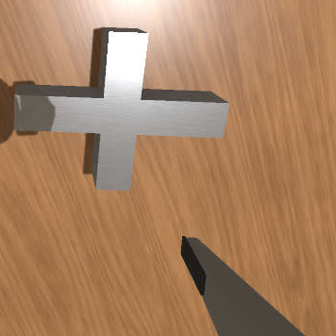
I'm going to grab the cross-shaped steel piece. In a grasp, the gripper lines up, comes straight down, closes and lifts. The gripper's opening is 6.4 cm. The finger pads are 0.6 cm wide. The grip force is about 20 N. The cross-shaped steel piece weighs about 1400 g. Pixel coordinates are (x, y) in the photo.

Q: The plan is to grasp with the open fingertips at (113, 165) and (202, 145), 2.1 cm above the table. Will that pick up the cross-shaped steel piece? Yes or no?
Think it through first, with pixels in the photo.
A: Way in: a finger hits the cross-shaped steel piece at (114, 168).
Answer: No
